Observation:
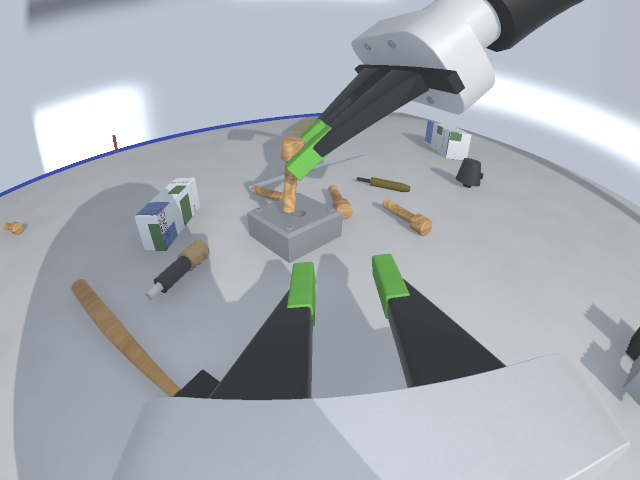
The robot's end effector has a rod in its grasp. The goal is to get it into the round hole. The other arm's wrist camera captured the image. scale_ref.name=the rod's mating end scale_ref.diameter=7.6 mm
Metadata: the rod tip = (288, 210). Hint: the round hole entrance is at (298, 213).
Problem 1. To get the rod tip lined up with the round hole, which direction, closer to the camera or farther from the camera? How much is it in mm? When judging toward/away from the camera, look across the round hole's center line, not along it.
farther, 1.4 mm

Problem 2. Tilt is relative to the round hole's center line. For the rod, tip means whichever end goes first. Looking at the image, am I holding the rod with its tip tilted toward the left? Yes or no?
Yes

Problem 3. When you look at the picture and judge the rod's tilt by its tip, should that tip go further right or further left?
The tip should go further right.
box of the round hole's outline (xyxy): [290, 209, 306, 217]
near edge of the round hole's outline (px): (298, 217)
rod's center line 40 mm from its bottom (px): (293, 146)
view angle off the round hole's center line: 62.7 degrees
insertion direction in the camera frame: [-0.03, 0.83, 0.56]
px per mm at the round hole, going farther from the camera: 0.7
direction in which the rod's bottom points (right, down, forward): [-0.11, 0.83, 0.55]
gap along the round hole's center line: 3.2 mm
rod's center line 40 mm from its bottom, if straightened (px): (287, 146)
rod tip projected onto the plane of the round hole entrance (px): (288, 214)
